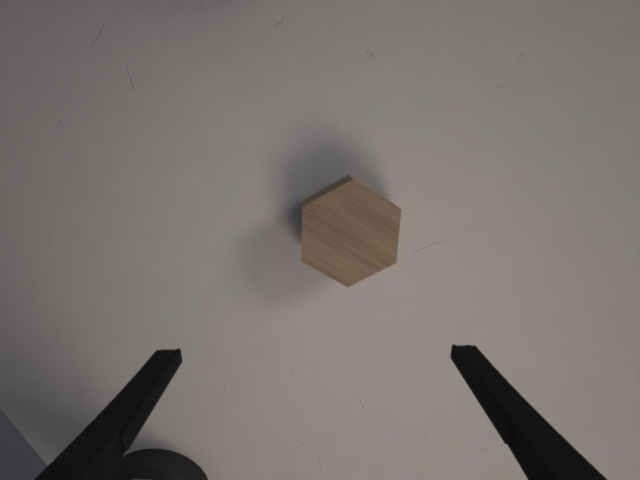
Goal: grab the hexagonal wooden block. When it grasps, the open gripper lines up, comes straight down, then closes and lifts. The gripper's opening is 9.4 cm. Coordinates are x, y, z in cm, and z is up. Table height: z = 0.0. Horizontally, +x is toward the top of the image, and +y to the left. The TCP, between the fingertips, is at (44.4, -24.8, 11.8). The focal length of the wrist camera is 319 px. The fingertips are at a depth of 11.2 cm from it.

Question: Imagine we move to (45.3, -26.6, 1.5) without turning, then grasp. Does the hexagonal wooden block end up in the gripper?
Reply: Yes.
